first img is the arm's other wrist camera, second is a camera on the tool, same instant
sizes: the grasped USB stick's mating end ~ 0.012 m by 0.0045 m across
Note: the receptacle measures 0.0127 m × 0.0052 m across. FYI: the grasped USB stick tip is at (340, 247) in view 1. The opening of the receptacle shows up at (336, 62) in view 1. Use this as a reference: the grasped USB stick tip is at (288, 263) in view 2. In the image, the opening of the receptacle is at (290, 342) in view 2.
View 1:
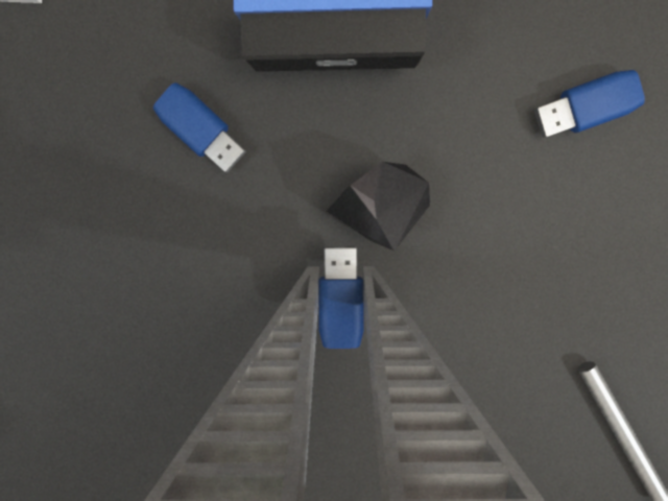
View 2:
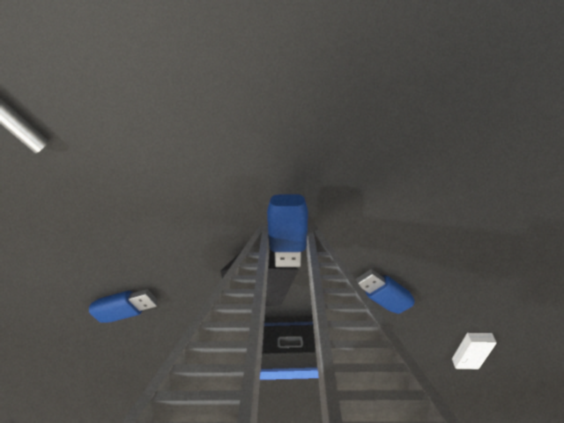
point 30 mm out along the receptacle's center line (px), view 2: (290, 311)
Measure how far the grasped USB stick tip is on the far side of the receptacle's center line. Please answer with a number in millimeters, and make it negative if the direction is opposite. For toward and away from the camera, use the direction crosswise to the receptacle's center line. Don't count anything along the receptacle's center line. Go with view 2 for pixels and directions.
0.0
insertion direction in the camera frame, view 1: [-0.01, -0.99, -0.13]
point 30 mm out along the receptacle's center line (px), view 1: (337, 146)
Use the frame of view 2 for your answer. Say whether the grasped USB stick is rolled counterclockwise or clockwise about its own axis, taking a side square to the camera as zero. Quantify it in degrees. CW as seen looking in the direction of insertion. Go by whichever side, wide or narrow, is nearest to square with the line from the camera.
0°
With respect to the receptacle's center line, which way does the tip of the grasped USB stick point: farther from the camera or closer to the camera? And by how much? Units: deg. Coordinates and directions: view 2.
0°
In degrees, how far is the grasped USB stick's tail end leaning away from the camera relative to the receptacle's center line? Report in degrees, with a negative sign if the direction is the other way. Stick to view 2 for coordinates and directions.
0
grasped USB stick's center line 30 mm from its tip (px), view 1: (341, 323)
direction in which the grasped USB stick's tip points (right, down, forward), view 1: [-0.01, -0.99, -0.13]
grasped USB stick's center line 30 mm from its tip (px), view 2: (287, 216)
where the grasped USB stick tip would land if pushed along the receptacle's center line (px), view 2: (288, 342)
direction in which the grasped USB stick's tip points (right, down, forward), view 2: [0.02, 0.78, 0.63]
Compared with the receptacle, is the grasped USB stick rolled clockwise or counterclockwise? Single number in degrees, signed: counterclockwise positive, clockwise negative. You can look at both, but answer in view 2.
-1
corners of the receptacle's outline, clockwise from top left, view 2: (279, 338), (300, 337), (301, 345), (279, 346)
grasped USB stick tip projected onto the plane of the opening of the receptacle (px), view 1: (338, 62)
